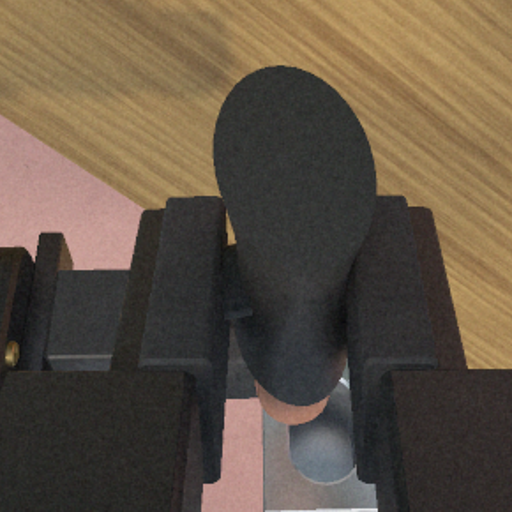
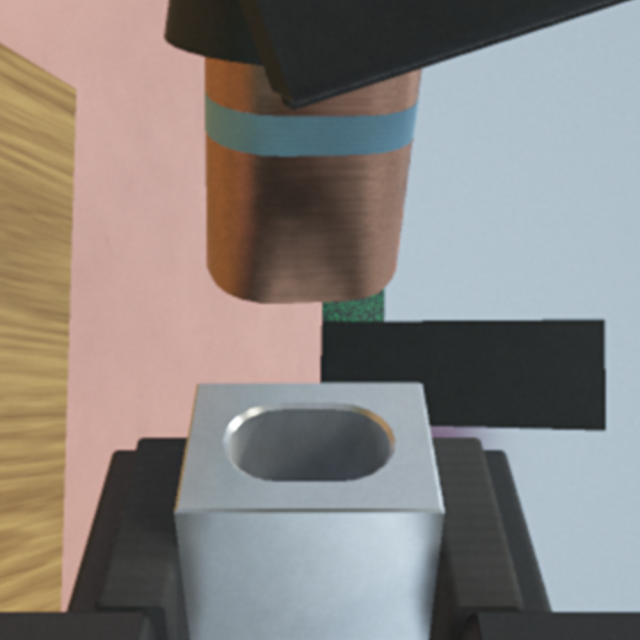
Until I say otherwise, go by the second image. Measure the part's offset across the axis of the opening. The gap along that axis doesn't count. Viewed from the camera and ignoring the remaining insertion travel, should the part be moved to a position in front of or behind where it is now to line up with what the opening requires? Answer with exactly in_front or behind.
behind
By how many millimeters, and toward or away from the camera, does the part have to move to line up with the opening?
7.0 mm away from the camera.
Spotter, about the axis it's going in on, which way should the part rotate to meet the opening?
Clockwise
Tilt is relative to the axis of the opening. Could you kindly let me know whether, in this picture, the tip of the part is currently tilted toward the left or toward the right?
The tip is tilted toward the left.
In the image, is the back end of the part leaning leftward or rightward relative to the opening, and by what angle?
Rightward, 3.2°
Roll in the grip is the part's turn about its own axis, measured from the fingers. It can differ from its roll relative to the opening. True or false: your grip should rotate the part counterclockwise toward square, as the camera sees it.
False
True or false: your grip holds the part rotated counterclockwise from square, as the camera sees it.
True
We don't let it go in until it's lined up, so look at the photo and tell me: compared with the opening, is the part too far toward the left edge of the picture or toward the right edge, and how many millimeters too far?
Toward the left edge, 0.8 mm
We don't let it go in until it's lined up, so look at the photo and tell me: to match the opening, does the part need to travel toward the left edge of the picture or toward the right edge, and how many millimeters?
Toward the right edge, 0.8 mm
